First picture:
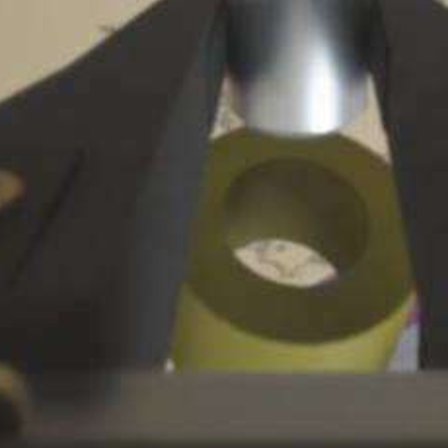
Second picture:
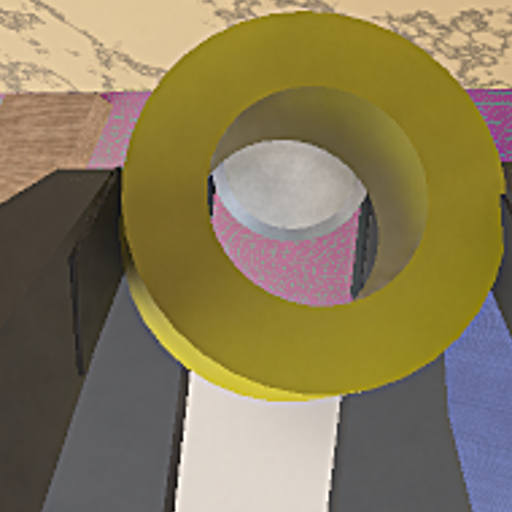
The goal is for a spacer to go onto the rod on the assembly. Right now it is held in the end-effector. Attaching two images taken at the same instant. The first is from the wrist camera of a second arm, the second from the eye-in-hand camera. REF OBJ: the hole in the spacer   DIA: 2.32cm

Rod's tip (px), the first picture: (298, 111)
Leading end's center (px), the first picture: (296, 216)
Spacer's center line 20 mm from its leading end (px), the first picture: (280, 295)
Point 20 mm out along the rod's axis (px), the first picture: (298, 223)
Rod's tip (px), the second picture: (291, 161)
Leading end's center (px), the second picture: (285, 231)
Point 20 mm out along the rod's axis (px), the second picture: (290, 169)
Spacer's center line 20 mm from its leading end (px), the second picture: (316, 195)
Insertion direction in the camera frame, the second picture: [0.05, 0.00, 1.00]
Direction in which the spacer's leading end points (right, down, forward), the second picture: [-0.13, 0.29, 0.95]
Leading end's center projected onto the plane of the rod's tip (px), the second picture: (287, 219)
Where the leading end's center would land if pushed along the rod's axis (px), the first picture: (296, 134)
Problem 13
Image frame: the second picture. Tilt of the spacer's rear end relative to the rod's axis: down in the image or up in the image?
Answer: Up
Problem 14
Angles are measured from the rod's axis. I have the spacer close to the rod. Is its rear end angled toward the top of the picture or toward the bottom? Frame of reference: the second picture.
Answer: Top
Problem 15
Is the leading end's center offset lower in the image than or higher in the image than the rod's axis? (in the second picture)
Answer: Lower
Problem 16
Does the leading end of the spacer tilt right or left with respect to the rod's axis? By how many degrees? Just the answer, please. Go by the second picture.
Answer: Left, 10°
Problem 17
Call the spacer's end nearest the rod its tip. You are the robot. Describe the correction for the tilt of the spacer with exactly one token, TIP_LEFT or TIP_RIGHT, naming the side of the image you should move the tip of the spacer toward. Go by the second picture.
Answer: TIP_RIGHT
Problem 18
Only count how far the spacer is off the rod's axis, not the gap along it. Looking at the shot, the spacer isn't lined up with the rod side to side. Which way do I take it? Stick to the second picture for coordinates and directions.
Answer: Right
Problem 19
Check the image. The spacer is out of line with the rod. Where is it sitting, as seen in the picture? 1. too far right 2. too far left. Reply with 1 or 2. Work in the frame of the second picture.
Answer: 2
